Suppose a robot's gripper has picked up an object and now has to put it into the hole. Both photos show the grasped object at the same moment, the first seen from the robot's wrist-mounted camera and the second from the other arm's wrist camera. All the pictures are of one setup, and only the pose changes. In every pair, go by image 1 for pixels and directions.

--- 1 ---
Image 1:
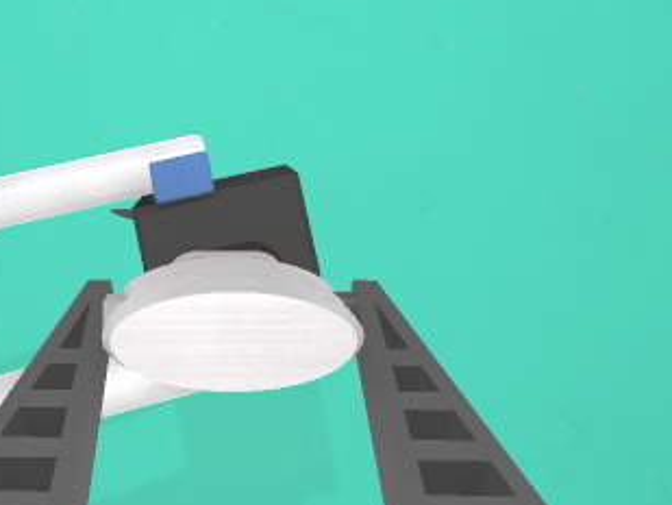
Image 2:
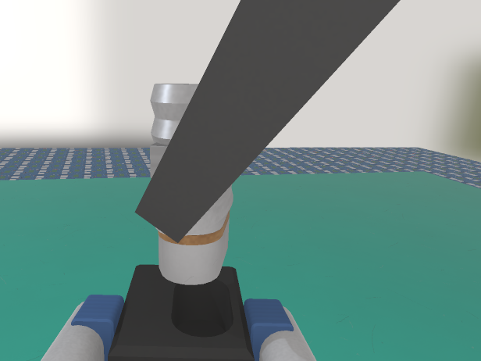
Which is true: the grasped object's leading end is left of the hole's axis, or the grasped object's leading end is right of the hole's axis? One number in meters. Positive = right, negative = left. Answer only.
0.000

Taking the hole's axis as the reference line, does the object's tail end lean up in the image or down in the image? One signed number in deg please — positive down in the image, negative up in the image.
-1

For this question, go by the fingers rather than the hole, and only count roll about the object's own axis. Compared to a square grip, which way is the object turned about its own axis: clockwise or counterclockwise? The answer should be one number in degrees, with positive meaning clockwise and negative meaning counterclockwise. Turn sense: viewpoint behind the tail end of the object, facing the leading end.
0

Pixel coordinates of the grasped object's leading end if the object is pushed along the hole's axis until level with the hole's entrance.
(224, 271)

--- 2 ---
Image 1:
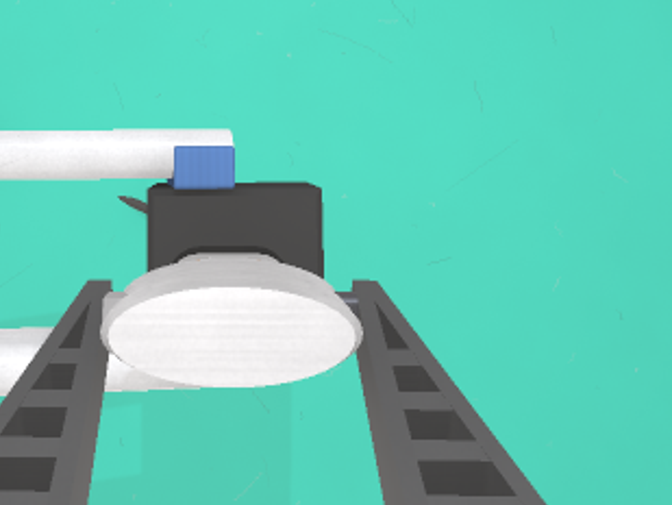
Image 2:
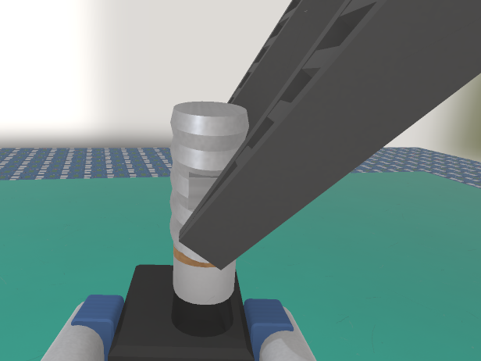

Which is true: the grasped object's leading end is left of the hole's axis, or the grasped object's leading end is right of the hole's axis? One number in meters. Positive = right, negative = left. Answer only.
0.000

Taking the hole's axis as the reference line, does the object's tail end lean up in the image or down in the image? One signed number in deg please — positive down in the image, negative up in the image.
0

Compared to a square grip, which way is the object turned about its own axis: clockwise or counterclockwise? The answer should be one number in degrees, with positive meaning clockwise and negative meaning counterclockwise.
0

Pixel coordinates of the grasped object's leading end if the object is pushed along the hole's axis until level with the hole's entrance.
(228, 280)

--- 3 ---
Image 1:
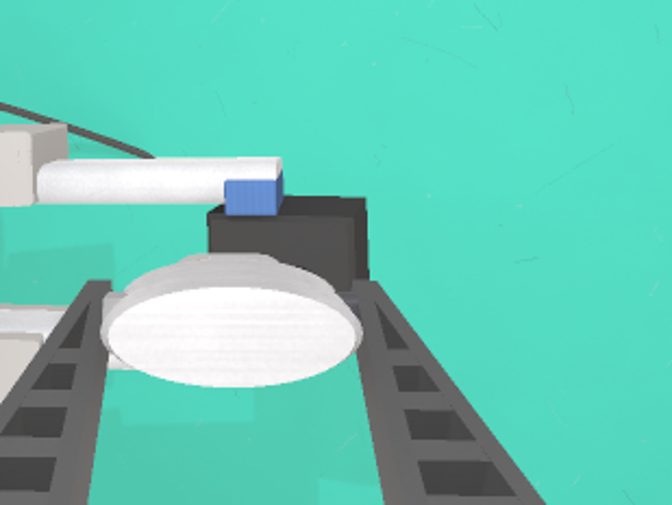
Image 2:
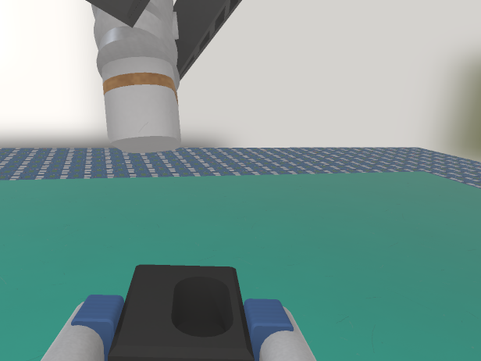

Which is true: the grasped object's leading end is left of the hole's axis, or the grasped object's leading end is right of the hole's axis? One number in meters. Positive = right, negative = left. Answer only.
0.000

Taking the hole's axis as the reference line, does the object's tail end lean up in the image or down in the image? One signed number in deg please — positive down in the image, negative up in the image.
-7

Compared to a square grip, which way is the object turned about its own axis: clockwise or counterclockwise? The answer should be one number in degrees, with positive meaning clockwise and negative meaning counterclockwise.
0

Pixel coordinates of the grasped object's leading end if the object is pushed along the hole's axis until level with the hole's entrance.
(272, 242)

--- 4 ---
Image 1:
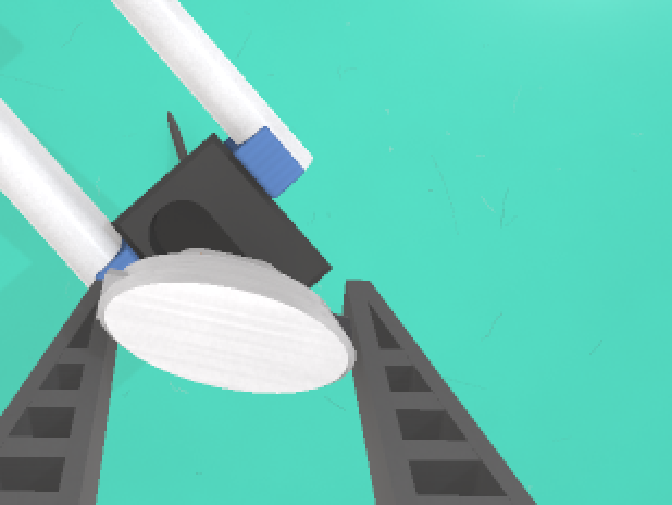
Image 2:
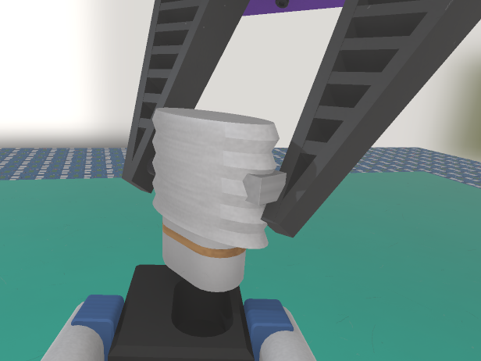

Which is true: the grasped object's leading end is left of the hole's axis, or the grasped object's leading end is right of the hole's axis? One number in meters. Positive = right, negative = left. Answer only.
0.006

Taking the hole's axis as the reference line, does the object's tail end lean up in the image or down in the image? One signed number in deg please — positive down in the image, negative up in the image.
0

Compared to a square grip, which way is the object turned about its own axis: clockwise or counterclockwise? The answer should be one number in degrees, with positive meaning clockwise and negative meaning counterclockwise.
11

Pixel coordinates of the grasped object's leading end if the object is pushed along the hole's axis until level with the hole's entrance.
(225, 282)
